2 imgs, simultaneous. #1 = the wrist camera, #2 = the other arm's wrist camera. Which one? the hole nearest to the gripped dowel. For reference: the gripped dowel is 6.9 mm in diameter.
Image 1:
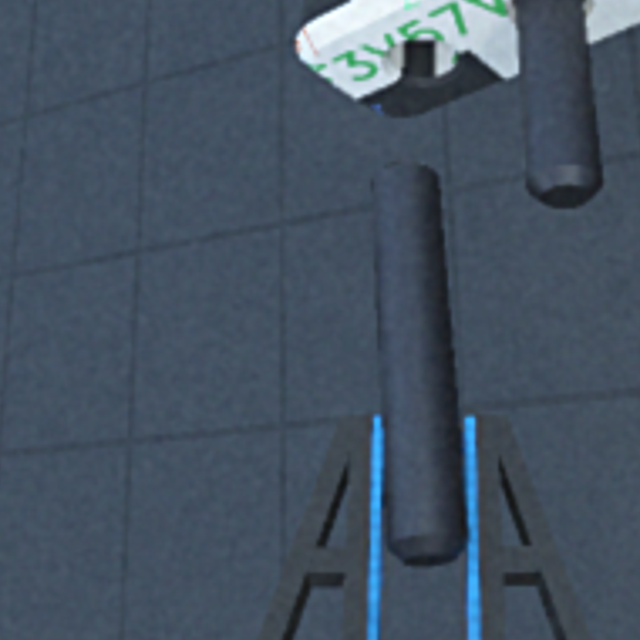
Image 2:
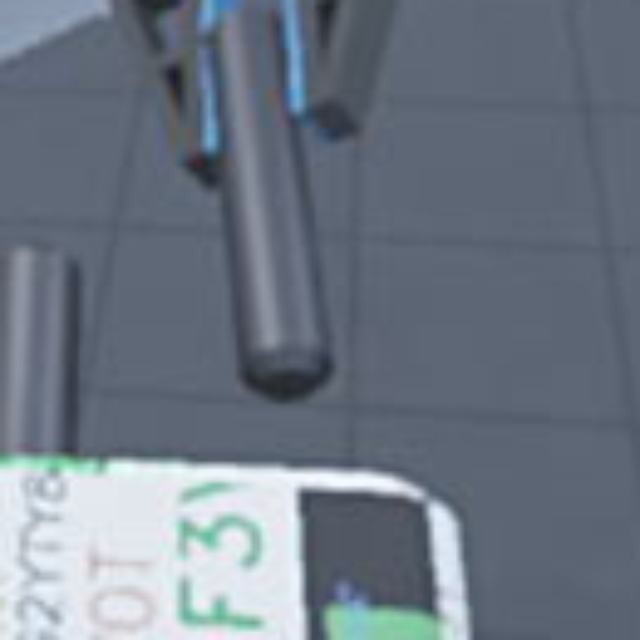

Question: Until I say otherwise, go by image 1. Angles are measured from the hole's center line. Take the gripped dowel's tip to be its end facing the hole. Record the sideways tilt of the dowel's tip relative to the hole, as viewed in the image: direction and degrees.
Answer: Left, 3.8°
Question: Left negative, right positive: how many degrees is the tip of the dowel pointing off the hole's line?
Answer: -3.8°
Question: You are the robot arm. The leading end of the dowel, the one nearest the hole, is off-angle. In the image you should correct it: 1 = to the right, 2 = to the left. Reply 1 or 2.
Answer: 1
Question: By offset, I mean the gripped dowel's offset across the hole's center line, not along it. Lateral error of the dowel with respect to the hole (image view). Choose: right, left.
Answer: Left
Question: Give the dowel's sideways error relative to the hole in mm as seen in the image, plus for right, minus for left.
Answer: -1.8 mm
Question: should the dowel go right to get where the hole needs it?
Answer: yes
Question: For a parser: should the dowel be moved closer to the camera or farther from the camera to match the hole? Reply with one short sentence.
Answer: It should be moved closer to the camera.
